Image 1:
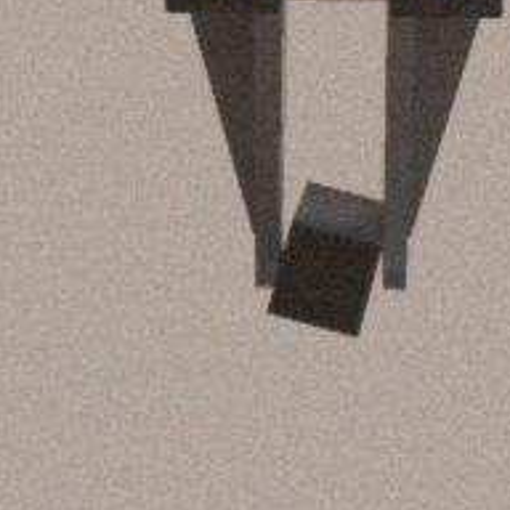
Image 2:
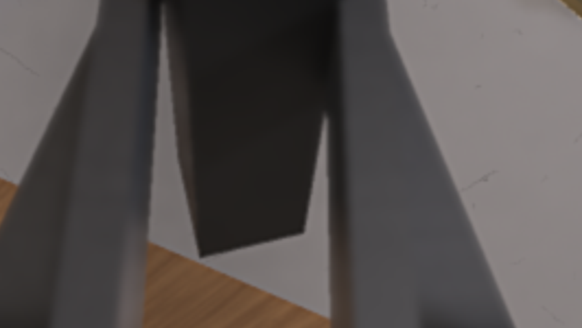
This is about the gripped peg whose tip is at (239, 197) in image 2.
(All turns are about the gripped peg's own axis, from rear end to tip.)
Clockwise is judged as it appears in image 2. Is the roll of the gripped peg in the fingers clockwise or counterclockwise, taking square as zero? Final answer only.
counterclockwise

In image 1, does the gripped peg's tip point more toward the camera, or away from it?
toward

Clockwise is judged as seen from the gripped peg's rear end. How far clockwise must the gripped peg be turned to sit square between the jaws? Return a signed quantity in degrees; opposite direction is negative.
14
